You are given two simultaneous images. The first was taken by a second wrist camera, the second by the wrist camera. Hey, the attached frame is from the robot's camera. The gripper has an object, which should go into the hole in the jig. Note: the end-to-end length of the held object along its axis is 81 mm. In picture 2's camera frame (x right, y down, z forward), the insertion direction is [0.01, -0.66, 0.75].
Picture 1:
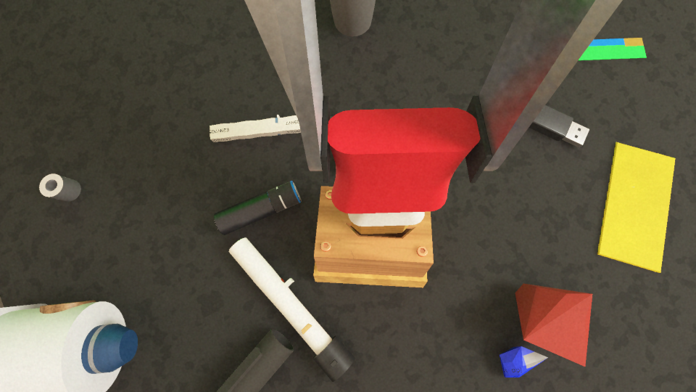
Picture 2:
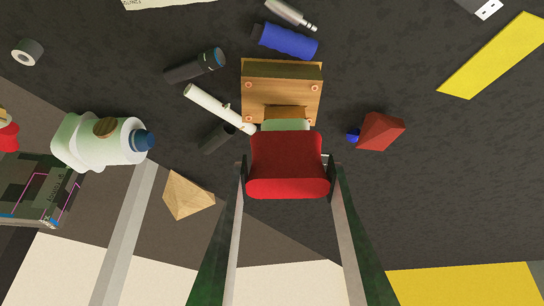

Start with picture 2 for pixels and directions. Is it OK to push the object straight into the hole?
Not yet. Roll the object 5° clockwise, as seen from its back end. Then push it straight in.

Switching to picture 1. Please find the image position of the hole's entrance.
(380, 231)

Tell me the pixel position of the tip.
(381, 229)

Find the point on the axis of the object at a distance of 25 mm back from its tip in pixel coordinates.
(385, 208)

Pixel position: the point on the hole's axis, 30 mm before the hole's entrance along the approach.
(386, 205)

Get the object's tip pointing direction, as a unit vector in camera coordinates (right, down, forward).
[0.00, 0.46, 0.89]

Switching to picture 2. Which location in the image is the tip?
(284, 108)

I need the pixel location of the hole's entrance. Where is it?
(284, 108)

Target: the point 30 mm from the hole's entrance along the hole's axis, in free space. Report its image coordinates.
(285, 131)

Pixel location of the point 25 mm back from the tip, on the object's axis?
(285, 127)

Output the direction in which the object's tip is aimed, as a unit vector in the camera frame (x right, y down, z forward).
[0.01, -0.66, 0.75]

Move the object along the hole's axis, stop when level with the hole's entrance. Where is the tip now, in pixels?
(284, 108)

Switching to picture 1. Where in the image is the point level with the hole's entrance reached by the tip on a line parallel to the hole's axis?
(380, 230)
